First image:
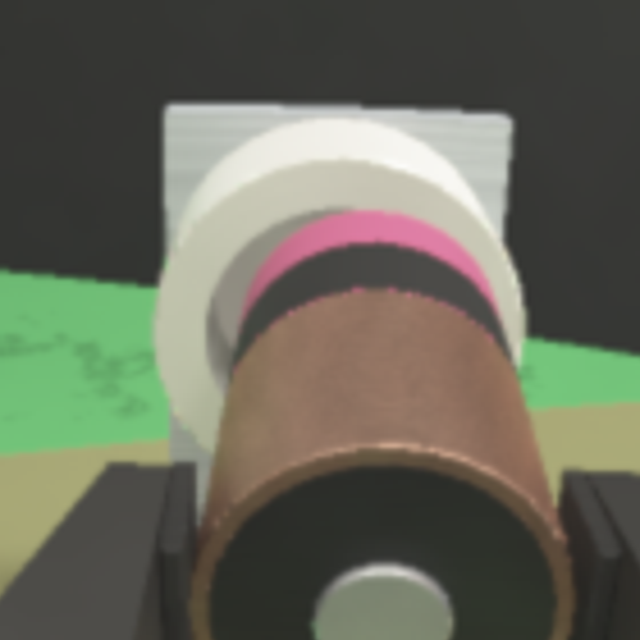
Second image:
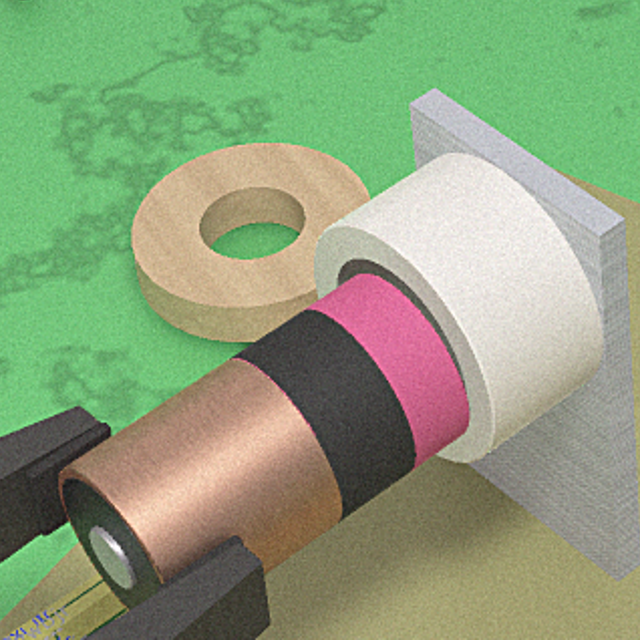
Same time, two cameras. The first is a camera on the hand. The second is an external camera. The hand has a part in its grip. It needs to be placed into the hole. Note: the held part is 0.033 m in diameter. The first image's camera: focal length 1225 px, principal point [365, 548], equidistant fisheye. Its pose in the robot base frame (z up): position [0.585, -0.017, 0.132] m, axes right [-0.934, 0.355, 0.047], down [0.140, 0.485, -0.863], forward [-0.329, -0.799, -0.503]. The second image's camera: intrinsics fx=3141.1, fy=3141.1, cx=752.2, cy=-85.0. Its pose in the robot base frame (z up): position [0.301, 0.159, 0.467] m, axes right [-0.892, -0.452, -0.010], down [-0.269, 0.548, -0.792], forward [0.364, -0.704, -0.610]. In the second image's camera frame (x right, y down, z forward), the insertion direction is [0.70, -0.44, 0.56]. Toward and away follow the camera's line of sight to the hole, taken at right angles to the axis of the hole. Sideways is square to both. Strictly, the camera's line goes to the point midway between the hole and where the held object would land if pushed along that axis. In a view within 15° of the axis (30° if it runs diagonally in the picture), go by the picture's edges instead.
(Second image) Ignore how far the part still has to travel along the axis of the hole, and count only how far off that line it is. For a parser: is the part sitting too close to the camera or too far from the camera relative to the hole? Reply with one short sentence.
It is too close to the camera.
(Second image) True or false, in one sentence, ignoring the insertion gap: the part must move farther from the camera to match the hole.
True, it must move farther from the camera.
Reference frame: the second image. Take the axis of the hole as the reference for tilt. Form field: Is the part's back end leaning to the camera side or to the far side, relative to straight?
The back end leans 4° to the far side.
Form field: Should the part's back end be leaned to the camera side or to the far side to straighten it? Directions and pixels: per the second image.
The back end should be leaned 4° to the camera side.
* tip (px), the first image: [370, 332]
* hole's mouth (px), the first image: [339, 337]
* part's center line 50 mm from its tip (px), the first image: [379, 547]
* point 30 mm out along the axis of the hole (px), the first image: [349, 436]
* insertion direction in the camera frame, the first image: [-0.06, -0.50, 0.86]
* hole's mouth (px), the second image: [401, 344]
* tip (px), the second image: [410, 354]
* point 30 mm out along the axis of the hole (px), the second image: [264, 437]
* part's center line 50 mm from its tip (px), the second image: [171, 517]
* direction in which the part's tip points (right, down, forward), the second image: [0.73, -0.46, 0.51]
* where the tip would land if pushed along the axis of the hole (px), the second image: [415, 351]
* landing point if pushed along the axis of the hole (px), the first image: [369, 329]
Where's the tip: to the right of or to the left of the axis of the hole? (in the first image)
right
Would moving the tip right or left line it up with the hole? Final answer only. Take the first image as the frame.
left
